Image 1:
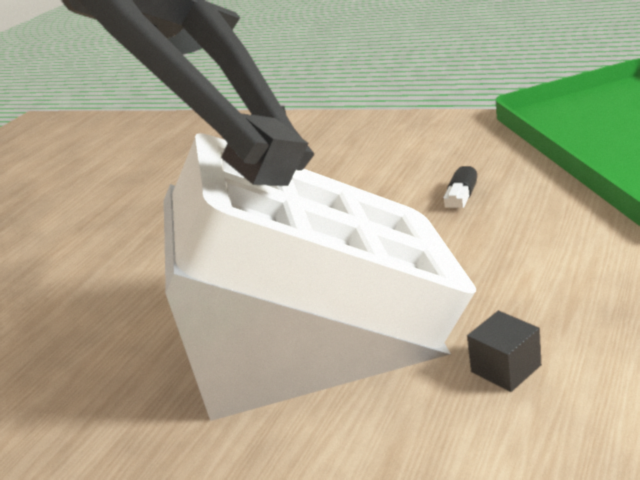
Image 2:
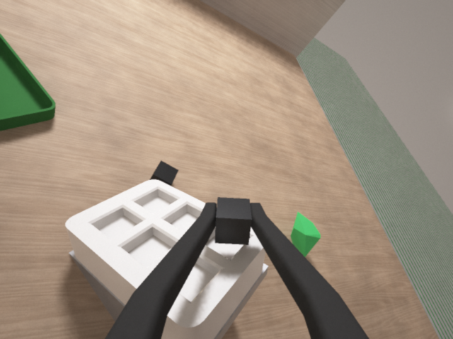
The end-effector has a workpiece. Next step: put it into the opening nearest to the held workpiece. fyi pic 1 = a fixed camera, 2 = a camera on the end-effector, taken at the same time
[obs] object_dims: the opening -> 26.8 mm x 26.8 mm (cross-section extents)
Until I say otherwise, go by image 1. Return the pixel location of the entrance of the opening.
(260, 202)
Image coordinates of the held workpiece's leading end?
(254, 172)
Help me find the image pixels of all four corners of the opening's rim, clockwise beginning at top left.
(228, 179), (284, 199), (293, 226), (233, 206)
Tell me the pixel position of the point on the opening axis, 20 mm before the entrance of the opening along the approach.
(278, 161)
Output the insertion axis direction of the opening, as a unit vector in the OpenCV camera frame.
[-0.42, 0.83, 0.36]
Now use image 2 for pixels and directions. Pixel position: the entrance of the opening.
(225, 237)
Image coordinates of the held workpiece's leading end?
(231, 232)
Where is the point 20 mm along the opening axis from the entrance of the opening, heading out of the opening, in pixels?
(226, 215)
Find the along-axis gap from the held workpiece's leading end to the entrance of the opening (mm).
10.9 mm
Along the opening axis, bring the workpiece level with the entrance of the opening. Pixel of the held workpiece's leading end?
(230, 244)
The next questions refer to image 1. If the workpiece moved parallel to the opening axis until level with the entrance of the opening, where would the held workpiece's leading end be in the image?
(244, 194)
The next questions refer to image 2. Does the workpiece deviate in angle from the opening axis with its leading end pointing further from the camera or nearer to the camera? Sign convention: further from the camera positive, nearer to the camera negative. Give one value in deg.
0
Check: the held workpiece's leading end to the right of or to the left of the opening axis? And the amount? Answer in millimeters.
Right, 4.1 mm
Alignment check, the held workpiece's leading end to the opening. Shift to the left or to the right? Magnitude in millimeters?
Left, 4.1 mm
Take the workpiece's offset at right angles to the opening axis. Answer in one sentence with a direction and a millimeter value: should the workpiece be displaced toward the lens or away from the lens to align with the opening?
It should be displaced 6.0 mm away from the lens.
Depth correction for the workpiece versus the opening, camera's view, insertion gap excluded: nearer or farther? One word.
farther
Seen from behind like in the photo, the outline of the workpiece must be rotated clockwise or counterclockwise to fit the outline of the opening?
clockwise
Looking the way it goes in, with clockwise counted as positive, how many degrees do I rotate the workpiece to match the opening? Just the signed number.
+35
